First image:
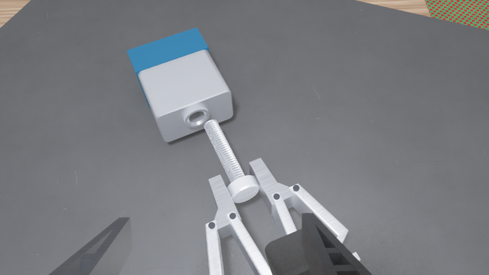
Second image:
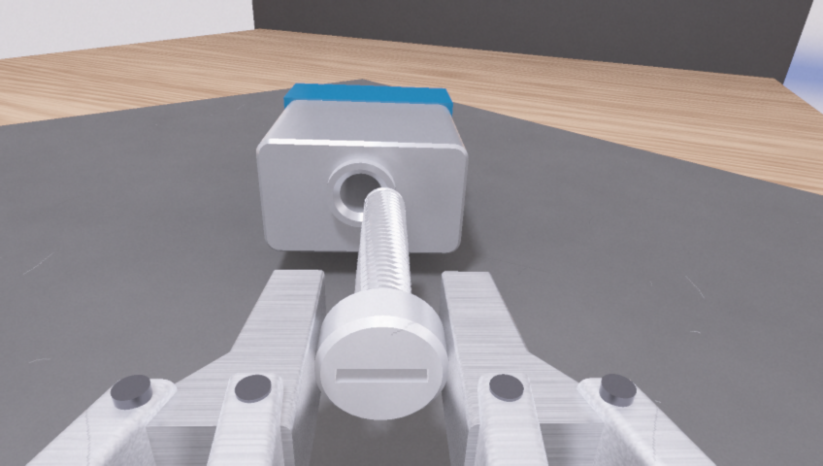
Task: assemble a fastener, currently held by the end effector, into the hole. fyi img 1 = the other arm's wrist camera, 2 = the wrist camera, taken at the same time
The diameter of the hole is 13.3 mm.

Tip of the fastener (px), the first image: [210, 124]
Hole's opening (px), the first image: [197, 118]
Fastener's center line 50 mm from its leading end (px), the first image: [235, 173]
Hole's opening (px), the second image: [360, 196]
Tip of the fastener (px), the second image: [384, 205]
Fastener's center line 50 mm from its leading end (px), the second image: [382, 308]
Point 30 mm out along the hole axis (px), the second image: [355, 242]
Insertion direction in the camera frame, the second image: [-0.05, -0.45, 0.89]
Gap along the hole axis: 11 mm
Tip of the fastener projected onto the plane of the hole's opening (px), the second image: [384, 190]
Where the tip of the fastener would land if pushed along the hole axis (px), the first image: [205, 114]
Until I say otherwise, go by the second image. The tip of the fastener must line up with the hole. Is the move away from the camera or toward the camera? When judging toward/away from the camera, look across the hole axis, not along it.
Away
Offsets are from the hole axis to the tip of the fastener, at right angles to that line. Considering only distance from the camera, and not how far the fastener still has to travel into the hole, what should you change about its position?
Move it farther from the camera
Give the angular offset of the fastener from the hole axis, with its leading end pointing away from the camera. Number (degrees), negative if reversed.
0
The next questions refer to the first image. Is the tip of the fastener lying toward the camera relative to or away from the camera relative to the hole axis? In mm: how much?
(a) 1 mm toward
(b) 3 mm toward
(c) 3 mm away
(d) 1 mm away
a
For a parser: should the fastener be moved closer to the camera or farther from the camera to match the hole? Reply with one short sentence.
It should be moved farther from the camera.
